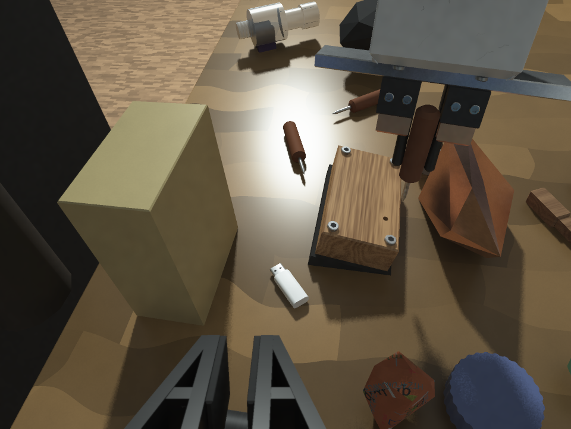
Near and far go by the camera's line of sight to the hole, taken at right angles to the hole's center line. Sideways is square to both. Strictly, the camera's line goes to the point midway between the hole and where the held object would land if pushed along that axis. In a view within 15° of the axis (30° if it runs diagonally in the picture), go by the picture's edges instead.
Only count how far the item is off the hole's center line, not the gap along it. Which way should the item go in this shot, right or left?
It should go left.
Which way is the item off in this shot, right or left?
It's off to the right.
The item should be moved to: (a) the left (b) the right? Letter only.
a
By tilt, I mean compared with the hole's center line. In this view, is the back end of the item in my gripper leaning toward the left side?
Yes
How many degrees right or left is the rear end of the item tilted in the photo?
8° left.
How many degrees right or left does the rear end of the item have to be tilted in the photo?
8° right.
